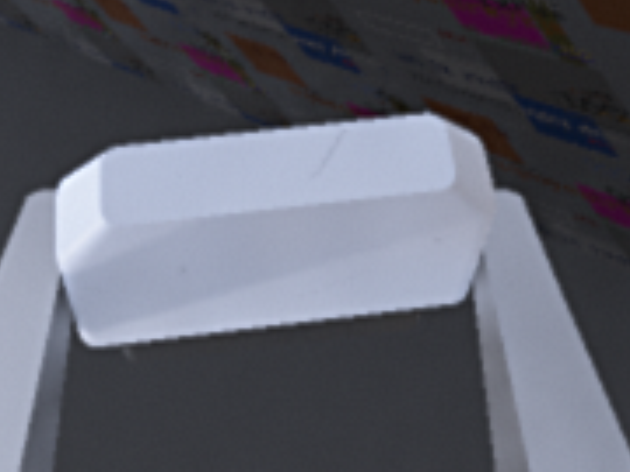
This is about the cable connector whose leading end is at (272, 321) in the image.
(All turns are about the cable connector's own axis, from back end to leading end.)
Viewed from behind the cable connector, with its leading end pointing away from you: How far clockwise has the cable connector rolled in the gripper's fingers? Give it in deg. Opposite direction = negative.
-6
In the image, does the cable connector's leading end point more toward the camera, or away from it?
Away
